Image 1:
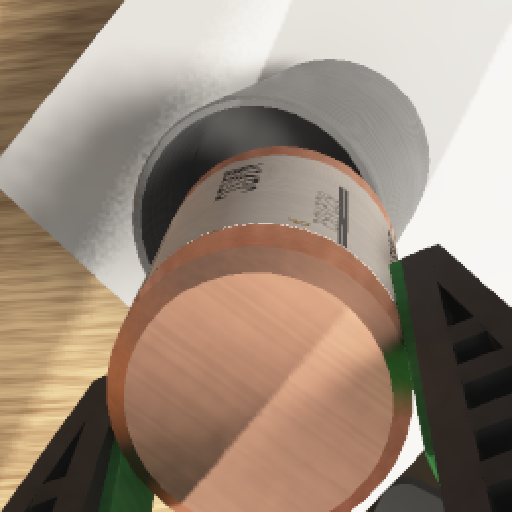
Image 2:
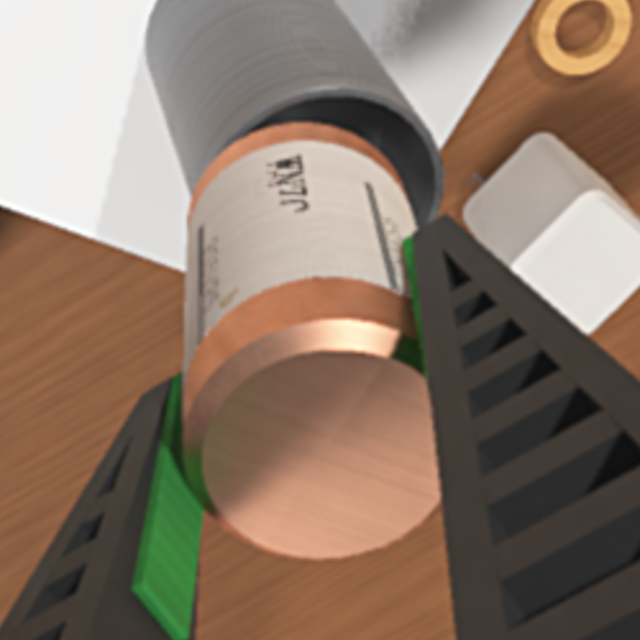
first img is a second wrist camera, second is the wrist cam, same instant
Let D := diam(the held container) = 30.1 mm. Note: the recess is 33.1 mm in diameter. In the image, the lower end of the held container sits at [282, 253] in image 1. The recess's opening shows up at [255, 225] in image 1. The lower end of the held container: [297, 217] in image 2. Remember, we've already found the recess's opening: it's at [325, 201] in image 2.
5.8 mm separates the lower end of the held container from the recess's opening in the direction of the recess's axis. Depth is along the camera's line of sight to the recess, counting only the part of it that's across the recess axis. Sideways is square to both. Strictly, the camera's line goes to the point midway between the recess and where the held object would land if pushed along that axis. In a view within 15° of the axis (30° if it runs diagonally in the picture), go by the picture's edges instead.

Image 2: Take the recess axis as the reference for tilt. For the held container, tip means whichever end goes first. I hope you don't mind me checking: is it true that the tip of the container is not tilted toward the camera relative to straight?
Yes

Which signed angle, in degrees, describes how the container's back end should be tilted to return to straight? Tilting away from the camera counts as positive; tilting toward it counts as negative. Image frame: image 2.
+5°

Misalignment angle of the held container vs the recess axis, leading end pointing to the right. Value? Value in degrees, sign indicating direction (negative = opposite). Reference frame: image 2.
8

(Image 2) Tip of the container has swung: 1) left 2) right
2

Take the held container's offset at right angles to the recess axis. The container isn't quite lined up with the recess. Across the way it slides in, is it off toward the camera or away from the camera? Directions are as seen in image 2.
toward

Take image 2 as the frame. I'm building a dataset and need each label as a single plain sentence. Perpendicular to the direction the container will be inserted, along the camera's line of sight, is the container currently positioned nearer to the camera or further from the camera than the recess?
It is positioned nearer to the camera.

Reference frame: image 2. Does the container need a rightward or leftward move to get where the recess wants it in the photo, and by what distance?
Rightward, 4.4 mm
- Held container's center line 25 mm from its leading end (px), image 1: [272, 315]
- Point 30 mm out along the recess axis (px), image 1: [197, 277]
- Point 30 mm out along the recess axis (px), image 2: [386, 321]
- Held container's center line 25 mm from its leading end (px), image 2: [311, 318]
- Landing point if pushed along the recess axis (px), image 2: [288, 196]
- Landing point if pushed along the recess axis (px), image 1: [291, 244]

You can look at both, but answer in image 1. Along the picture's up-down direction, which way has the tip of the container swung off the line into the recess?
Upward

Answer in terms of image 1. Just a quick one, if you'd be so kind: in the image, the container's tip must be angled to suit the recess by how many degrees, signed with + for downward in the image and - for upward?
+3°
